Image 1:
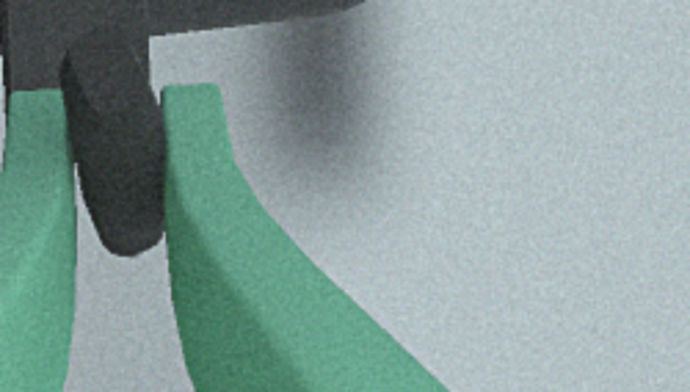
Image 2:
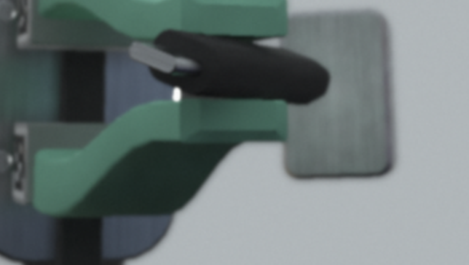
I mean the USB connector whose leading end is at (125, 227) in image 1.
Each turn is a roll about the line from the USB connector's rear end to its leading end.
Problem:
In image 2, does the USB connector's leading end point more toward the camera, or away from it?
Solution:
toward
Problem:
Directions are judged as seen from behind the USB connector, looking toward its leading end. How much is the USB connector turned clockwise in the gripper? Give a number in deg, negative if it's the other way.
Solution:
-19.3
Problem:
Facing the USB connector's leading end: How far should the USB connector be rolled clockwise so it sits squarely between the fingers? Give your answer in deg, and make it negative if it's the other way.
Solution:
-19.3
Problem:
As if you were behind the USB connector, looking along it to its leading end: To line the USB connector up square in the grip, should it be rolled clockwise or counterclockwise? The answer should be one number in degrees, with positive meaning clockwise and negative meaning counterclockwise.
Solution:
19.3
